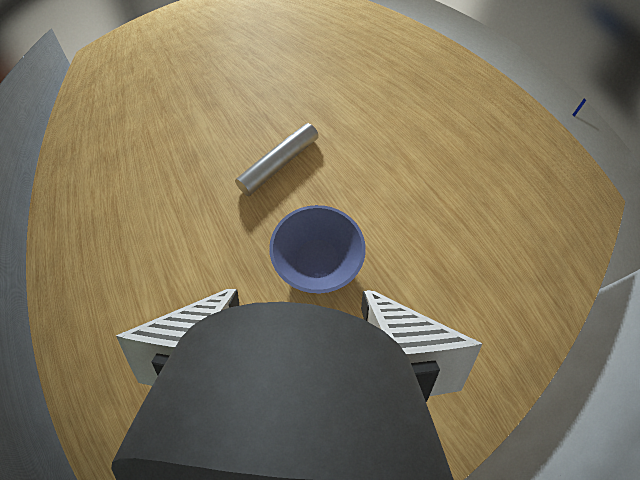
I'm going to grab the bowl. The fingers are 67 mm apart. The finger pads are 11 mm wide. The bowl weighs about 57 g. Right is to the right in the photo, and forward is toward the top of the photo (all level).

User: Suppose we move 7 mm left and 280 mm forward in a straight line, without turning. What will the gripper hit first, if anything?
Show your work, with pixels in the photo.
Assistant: Path of the gripper's tip: (299, 300) to (304, 50)
Height above the table: 134 mm to 134 mm
Nothing is in the way.
Answer: Nothing
